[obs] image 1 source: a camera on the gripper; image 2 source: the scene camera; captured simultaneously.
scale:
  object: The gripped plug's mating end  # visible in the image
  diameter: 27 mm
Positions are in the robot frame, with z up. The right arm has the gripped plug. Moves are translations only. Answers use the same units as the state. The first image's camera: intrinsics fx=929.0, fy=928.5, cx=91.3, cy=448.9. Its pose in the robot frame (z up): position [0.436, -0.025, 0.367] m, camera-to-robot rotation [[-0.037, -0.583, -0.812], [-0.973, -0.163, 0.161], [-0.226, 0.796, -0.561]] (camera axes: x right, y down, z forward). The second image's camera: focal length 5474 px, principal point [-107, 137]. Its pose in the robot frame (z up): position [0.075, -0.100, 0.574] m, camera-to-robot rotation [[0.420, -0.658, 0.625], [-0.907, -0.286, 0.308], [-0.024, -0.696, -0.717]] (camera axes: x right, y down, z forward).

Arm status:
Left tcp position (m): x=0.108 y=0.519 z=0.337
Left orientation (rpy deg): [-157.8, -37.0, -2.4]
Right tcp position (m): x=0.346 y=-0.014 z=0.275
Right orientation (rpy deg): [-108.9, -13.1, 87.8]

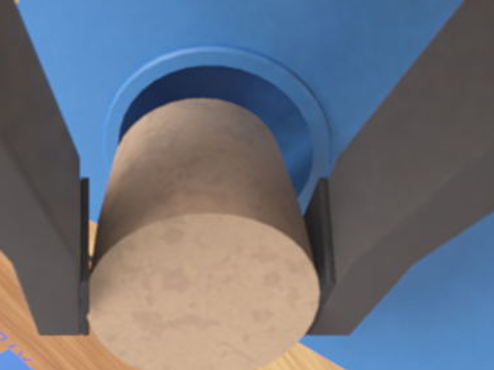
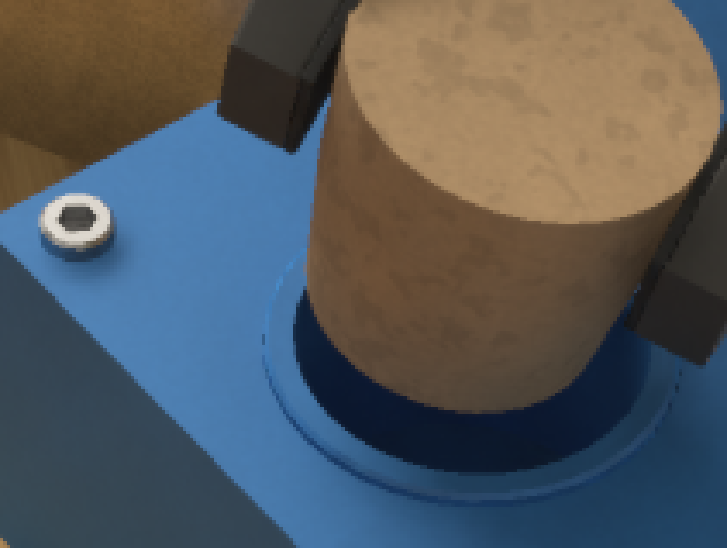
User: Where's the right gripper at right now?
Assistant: x=0.346 y=-0.014 z=0.275

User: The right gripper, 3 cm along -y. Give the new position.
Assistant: x=0.346 y=-0.044 z=0.275

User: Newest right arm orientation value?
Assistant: [-108.9, -13.1, 87.8]
